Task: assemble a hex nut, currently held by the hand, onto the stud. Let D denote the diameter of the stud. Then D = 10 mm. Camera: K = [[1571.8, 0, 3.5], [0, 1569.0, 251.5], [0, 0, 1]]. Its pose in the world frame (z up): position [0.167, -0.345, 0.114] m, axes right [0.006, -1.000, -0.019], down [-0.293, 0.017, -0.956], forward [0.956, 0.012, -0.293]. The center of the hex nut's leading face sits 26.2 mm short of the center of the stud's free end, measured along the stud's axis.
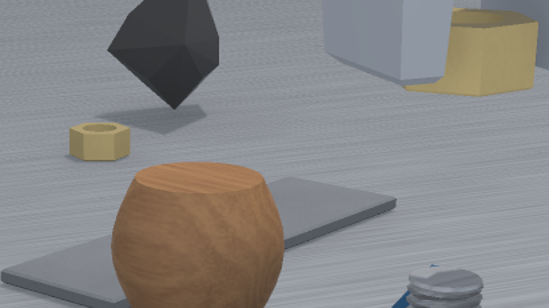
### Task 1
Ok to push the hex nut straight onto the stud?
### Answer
Yes. It's lined up and straight, so slide it straight on.
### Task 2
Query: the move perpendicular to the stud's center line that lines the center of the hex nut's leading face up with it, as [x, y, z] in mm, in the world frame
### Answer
[0.2, 0.0, 0.0]
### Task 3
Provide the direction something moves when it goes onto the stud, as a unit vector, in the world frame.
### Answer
[0.00, 0.00, -1.00]
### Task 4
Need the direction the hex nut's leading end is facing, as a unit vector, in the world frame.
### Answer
[0.00, 0.00, -1.00]
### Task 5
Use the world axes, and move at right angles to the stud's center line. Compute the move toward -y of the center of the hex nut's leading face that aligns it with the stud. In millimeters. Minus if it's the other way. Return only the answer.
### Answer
0.0
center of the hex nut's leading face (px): (458, 83)
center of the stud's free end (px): (445, 277)
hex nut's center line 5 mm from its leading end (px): (461, 44)
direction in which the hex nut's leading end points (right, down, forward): [0.02, 0.96, 0.29]
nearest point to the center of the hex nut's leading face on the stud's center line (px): (458, 83)
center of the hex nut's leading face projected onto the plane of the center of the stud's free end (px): (445, 277)
